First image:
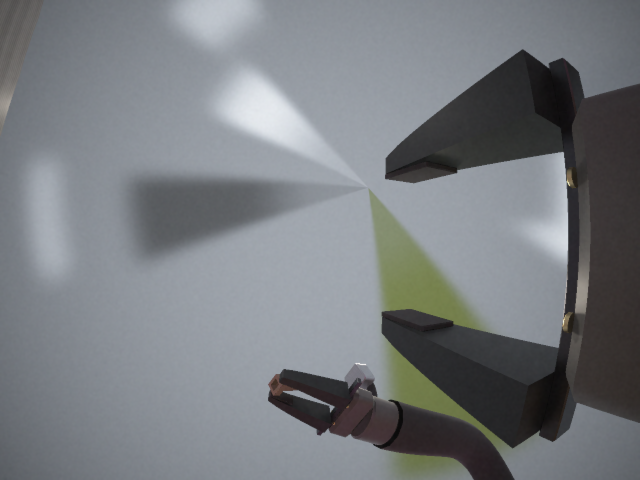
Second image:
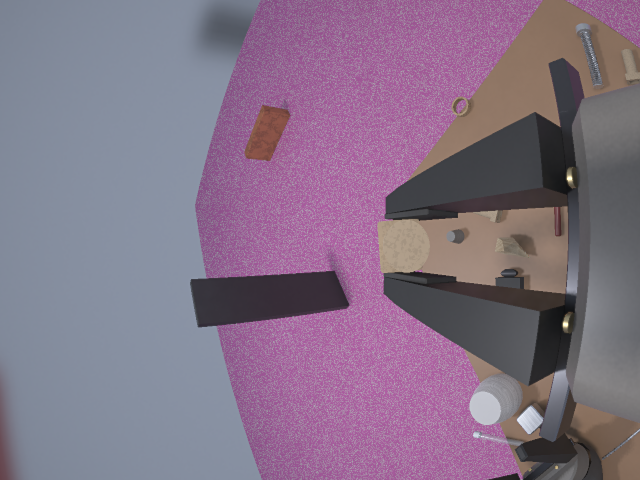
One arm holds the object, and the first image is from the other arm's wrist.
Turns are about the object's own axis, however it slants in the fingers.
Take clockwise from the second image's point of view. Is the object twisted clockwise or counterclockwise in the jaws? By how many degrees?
Counterclockwise, 6 deg

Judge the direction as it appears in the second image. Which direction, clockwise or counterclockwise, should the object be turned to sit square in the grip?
Clockwise

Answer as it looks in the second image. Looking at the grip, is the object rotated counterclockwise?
Yes

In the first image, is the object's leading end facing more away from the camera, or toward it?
Toward

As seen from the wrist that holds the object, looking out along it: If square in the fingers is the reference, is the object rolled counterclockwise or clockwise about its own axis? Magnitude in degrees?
Counterclockwise, 6 deg
